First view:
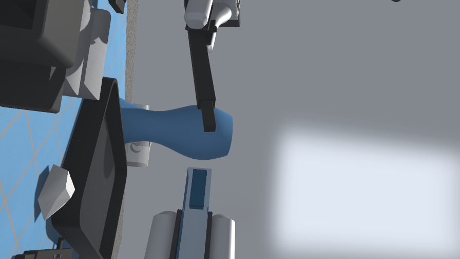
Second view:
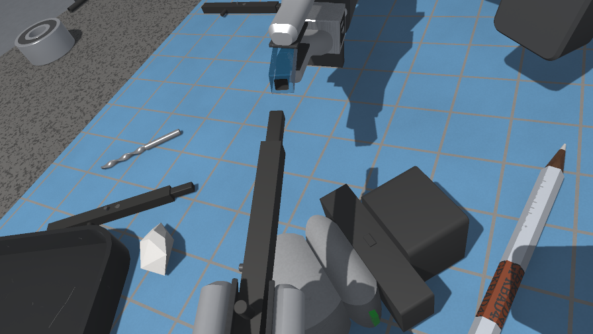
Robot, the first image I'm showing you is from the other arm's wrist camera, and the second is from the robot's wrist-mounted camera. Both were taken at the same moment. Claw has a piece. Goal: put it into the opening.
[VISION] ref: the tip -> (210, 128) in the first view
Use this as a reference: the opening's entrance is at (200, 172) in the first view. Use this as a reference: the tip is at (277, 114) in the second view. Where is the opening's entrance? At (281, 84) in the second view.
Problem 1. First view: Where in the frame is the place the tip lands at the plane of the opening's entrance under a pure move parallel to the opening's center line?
(206, 172)

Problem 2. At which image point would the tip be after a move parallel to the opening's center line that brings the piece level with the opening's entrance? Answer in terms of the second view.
(281, 79)

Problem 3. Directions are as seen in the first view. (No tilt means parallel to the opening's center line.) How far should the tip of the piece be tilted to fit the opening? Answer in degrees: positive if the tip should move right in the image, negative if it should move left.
-11°

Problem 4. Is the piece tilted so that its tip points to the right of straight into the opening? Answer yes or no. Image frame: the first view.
yes

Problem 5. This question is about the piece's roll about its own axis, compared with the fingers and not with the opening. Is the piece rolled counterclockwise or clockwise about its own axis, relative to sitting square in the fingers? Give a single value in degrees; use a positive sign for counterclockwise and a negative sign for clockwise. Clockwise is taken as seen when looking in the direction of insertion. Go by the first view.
13

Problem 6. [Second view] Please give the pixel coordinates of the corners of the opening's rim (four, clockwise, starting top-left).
(273, 79), (287, 78), (288, 89), (275, 90)

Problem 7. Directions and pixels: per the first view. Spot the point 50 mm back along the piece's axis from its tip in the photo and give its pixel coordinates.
(197, 41)

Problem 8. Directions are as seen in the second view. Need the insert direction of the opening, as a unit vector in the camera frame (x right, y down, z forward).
[0.05, -0.75, 0.66]

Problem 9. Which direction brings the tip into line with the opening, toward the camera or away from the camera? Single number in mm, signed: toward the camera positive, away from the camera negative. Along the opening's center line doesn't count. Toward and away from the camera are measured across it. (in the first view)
-0.4

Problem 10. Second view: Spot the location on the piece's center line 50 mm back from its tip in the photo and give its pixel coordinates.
(257, 276)

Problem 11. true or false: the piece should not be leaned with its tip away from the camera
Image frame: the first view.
false

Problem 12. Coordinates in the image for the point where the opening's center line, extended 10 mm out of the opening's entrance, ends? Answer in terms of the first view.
(202, 147)

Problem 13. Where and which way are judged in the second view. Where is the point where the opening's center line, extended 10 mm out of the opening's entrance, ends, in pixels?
(279, 103)

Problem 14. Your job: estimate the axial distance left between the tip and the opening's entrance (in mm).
17.8 mm
